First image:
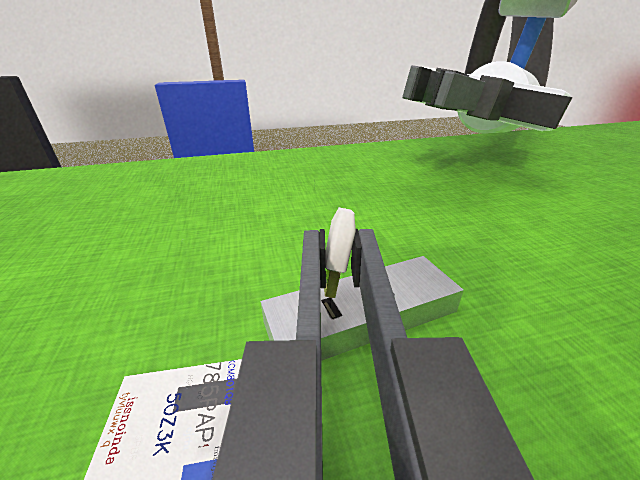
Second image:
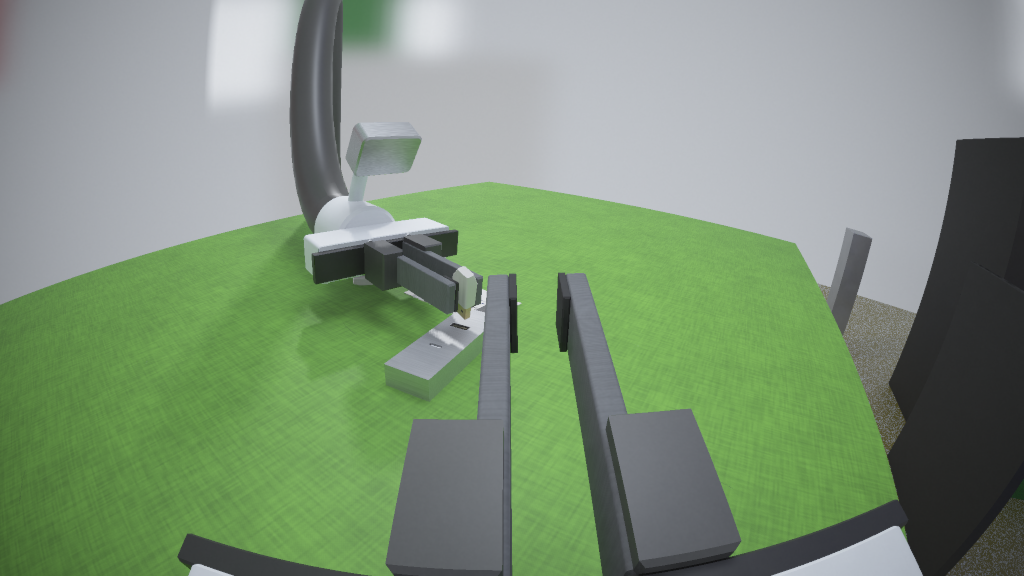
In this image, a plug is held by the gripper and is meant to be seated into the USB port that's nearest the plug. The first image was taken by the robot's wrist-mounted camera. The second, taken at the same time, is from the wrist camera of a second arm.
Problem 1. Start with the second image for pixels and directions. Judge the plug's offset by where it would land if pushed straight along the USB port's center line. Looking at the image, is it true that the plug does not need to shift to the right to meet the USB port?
Yes
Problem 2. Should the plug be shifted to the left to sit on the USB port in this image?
Yes
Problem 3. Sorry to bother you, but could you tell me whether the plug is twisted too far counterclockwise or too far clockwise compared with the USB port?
Clockwise
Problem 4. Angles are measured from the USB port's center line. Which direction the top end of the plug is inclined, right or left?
It is inclined to the right.
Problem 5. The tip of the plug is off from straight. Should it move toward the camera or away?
toward
